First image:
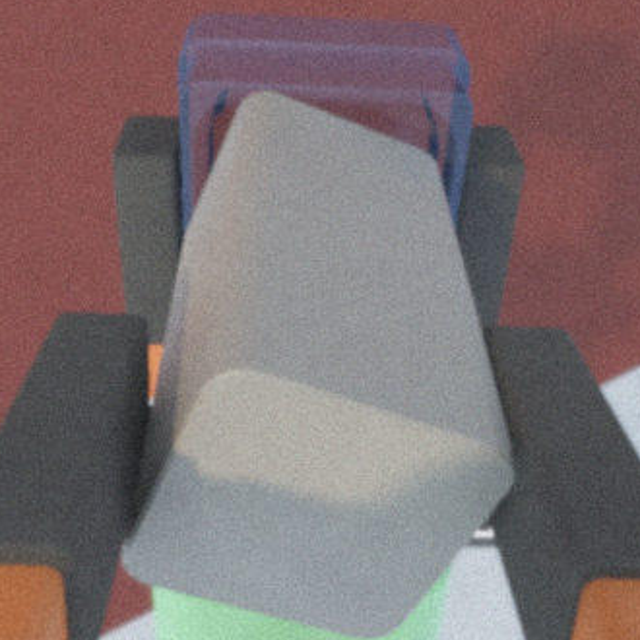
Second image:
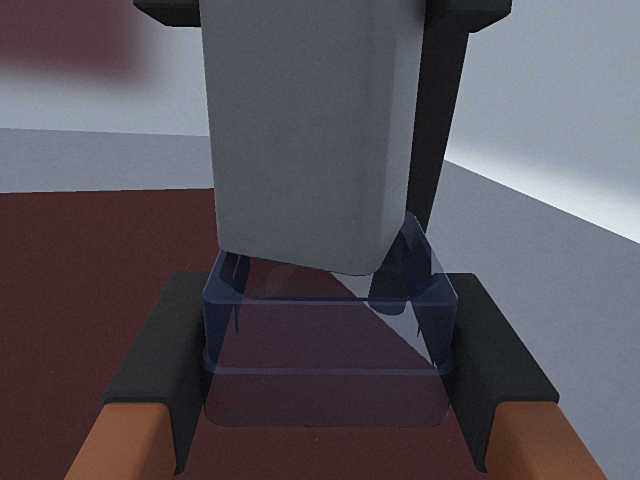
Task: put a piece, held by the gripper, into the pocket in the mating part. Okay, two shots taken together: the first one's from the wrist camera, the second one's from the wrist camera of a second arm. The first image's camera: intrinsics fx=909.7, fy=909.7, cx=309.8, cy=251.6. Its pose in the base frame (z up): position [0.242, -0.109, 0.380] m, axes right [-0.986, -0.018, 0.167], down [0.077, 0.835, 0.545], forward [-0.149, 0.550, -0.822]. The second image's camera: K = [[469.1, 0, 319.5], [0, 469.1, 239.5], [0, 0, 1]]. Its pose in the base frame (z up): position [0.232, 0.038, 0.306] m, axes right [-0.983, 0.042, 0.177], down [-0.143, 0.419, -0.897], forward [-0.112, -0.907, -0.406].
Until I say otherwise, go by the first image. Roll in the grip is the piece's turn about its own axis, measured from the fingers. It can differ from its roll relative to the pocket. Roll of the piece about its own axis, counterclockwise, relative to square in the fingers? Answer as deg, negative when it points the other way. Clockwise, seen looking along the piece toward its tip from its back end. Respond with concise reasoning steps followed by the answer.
Across its tip, its midline runs from (214, 172) to (397, 240)
Square in the fingers, that would run from (208, 203) to (407, 211)
So it's rolled about 21° clockwise
=> -21
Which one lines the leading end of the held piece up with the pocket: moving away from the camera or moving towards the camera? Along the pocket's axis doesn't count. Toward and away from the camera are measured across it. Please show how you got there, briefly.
The first image: tip at (308, 207), pocket at (320, 215)
The second image: tip at (317, 231), pocket at (327, 245)
Let g be the gap along the axis, d the offset away from the first image's camera, and s the offset to the right in the first image
s ≈ -1.7 mm
In the first image it looks -1.2 mm out along the axis: 0.52 g + 0.86 d + 0.01 s = -1.2
In the second image it looks 2.6 mm out along the axis: 0.9 g - 0.43 d + 0.05 s = 2.6
Solving: g = 1.8 mm, d = -2.5 mm
=> away
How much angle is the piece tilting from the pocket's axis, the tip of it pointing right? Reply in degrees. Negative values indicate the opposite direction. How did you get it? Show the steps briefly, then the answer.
Tip at (308, 207)
50 mm back along its center line: (311, 475)
If it were straight, that would be at (312, 475)
The difference has a component of 0.4 px left
At about 10.51 px/mm, that's 0.4 / 10.51 = 0.0 mm
Its back end leans asin(0.0 / 50) = 0° that way
=> 0
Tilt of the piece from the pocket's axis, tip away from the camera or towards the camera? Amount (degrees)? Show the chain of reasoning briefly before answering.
Tip at (308, 207)
50 mm back along its center line: (311, 475)
If it were straight, that would be at (312, 475)
The difference has a component of 0.2 px away from the camera
At about 7.36 px/mm, that's 0.2 / 7.36 = 0.0 mm
Its back end leans asin(0.0 / 50) = 0° that way
=> 0 deg
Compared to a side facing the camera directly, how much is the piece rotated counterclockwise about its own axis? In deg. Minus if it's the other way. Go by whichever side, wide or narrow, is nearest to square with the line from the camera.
-24
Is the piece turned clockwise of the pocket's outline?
Yes.
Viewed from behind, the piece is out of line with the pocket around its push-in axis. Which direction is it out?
Clockwise
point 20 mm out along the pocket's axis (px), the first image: (323, 298)
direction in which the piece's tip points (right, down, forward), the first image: [-0.01, -0.55, 0.83]
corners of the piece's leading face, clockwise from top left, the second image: (213, 249), (280, 198), (405, 216), (371, 279)
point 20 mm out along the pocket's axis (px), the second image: (330, 138)
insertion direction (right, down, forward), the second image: [-0.02, 0.91, 0.42]
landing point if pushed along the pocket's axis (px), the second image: (317, 240)
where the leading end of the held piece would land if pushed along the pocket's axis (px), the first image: (308, 201)
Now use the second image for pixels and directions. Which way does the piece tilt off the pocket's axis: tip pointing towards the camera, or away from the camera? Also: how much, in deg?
0 deg
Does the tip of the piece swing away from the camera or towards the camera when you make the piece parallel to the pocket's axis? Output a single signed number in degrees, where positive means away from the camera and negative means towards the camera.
0
